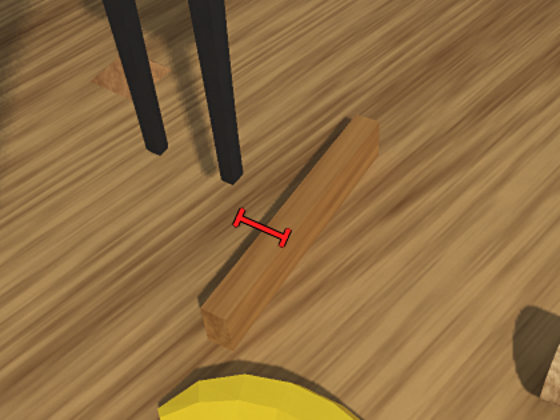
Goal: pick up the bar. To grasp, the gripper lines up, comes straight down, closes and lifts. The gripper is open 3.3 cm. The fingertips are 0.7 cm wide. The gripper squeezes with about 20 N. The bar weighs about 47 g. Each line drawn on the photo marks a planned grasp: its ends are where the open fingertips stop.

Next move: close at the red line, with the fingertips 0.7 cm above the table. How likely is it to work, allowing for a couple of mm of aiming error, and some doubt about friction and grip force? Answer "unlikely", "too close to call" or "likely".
unlikely
